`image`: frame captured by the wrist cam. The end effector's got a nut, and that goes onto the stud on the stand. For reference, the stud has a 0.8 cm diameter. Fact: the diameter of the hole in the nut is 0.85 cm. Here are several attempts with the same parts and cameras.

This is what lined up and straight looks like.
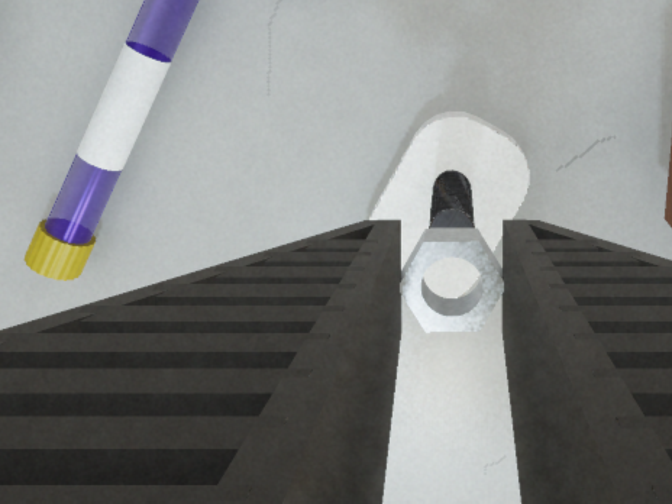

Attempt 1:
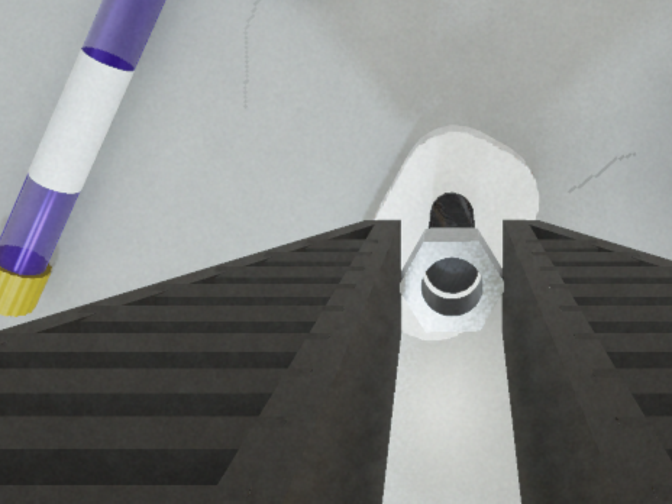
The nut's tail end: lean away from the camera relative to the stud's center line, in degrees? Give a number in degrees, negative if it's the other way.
0

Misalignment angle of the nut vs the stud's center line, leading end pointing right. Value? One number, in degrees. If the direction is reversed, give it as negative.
0

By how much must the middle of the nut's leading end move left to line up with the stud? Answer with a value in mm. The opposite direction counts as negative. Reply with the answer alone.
0.0
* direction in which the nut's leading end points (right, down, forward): [0.00, -0.20, 0.98]

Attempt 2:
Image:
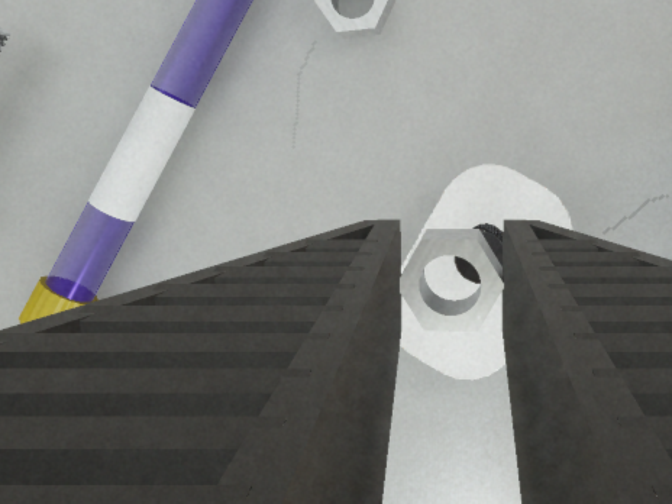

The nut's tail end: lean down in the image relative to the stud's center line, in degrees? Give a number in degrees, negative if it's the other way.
11

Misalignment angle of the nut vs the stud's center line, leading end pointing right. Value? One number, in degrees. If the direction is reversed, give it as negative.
0

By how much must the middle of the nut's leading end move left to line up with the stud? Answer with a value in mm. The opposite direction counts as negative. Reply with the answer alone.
-3.8
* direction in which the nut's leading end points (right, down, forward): [0.07, -0.14, 0.99]
